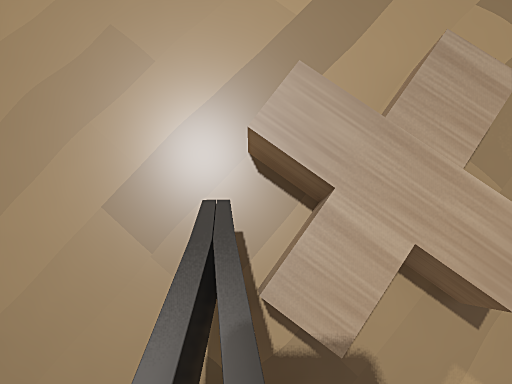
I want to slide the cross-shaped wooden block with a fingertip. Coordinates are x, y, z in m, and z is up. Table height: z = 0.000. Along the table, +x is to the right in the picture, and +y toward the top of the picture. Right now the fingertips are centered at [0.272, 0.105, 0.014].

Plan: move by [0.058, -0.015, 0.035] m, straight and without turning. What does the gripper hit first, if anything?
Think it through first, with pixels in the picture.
Path of the gripper's tip: [218, 228] to [465, 281]
Height above the table: 0.014 m to 0.049 m
After 0.007 m, a finger hits the cross-shaped wooden block at [260, 295].
Answer: The cross-shaped wooden block

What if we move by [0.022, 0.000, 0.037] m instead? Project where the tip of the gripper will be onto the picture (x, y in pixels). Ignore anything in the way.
[302, 212]

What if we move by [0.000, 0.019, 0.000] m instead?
[219, 171]

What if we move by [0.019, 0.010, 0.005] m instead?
[280, 194]

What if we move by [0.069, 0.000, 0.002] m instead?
[434, 228]

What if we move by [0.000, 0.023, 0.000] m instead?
[220, 158]
